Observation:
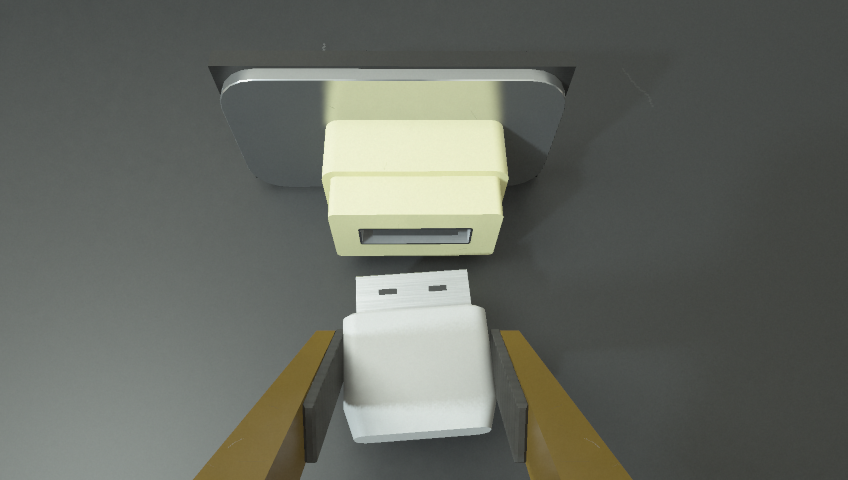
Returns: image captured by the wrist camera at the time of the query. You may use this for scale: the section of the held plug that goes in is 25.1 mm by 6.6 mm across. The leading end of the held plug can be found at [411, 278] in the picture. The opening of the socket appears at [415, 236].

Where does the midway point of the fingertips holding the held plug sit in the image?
[417, 350]

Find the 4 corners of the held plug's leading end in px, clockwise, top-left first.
[355, 276], [466, 268], [465, 281], [358, 288]

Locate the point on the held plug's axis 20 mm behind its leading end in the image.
[417, 363]

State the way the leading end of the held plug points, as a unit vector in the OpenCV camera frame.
[-0.07, -0.87, 0.49]

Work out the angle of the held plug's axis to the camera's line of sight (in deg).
65

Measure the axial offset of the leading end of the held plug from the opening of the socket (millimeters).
10.0

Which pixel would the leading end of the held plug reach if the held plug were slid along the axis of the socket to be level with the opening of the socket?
[411, 240]

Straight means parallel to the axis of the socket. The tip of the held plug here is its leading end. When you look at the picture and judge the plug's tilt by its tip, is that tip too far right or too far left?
The tip is too far left.

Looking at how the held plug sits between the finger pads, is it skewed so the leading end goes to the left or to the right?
Left

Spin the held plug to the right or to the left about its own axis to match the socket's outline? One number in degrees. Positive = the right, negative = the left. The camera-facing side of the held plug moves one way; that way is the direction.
1

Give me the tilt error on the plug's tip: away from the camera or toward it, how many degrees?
Away from the camera, 2°

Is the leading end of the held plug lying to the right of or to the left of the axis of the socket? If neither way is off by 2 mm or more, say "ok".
ok

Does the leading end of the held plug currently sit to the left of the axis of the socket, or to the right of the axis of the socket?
Left

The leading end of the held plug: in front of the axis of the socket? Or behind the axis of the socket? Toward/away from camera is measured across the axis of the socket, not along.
Behind

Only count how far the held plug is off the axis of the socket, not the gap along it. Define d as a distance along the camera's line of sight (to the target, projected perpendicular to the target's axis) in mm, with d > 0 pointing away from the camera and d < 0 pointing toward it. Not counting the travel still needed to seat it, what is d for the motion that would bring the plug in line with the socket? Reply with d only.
-2.0
